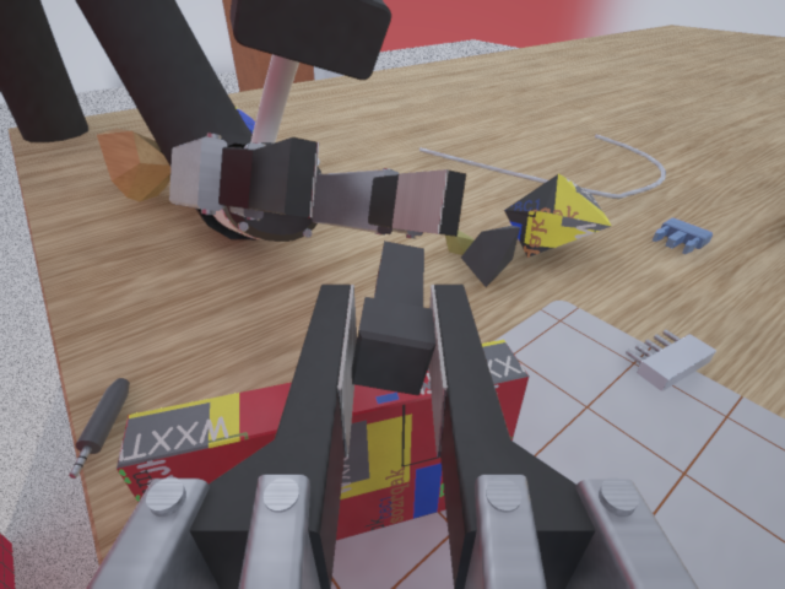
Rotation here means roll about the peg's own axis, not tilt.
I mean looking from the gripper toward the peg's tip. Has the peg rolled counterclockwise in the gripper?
No
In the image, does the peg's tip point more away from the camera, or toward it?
Away
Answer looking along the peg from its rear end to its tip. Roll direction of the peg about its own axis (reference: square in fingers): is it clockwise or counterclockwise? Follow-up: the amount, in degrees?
Clockwise, 10 degrees
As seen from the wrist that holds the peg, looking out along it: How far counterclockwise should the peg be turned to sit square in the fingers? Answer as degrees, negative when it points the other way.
10
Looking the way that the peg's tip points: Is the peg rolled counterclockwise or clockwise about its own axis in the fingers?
Clockwise
